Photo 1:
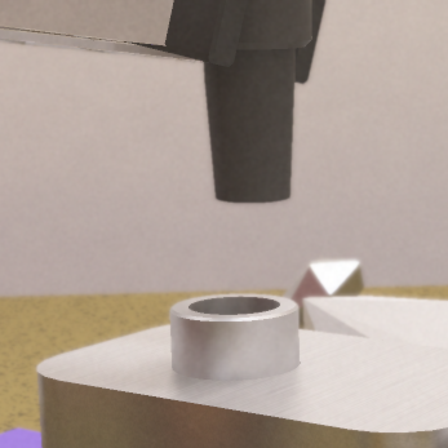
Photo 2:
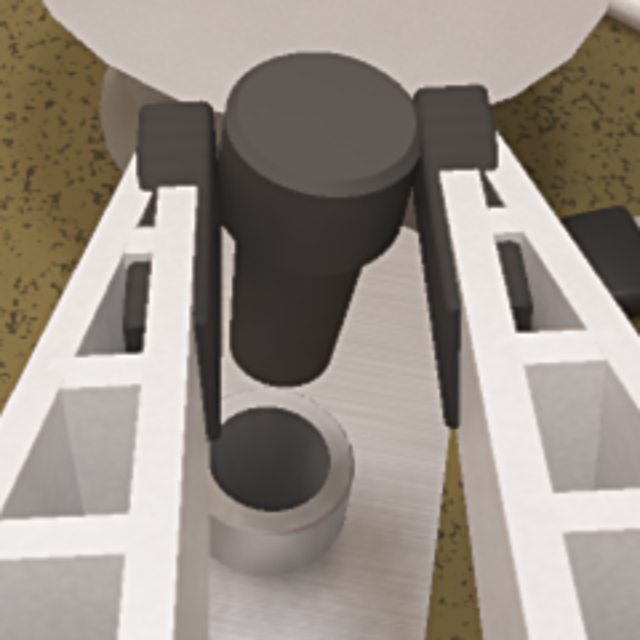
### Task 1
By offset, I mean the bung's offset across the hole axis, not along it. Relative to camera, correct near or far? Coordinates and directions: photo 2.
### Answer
Near
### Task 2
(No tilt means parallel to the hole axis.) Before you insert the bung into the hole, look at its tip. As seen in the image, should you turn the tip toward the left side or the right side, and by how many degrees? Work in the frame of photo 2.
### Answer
The right side, 2 degrees
